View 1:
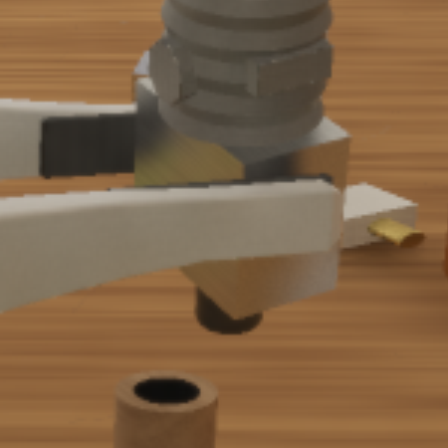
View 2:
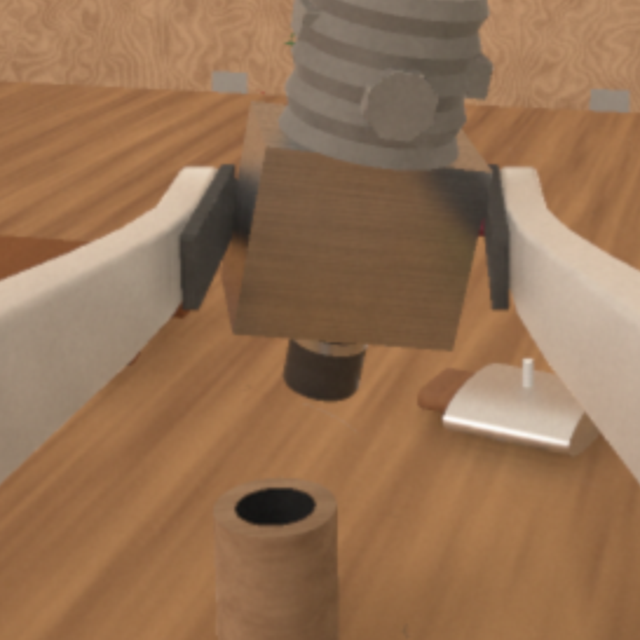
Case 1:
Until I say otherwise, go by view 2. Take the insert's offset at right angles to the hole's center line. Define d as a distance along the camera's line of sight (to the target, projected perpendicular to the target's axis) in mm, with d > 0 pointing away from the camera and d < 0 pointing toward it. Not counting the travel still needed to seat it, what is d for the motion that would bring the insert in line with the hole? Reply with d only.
-6.4
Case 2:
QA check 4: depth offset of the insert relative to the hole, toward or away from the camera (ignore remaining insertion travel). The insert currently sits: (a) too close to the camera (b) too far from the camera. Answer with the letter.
b
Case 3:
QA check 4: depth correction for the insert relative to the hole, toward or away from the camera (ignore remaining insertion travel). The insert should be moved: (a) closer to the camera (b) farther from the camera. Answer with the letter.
a
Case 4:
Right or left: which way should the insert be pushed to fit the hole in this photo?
It should be pushed to the left.
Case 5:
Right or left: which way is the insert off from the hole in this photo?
It's off to the right.
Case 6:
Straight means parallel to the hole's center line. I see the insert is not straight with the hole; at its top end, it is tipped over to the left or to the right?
It is tipped to the right.
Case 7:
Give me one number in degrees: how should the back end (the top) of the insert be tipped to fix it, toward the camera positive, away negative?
-5.2°
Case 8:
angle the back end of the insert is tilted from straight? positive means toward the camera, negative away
+5.2°
